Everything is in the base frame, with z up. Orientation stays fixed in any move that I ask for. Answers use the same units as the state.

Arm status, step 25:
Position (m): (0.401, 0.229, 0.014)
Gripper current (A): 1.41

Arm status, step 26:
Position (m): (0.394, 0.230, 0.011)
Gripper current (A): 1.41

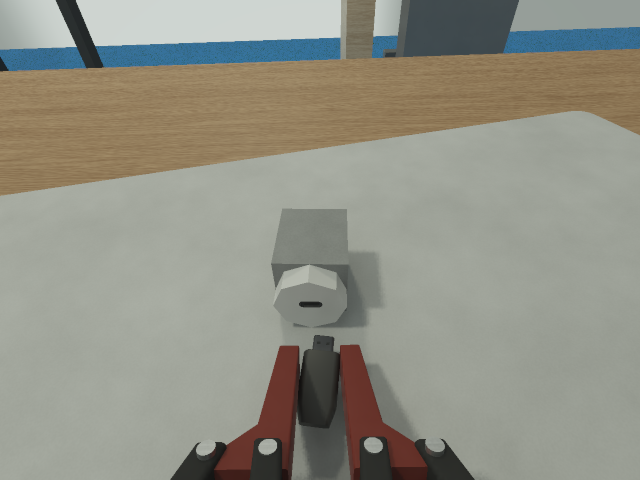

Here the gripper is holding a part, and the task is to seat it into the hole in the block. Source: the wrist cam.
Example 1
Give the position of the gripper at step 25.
(0.401, 0.229, 0.014)

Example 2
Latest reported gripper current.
1.41 A

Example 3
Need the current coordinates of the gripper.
(0.394, 0.230, 0.011)

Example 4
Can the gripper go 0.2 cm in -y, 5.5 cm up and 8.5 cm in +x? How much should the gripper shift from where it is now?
(0.085, -0.002, 0.055)
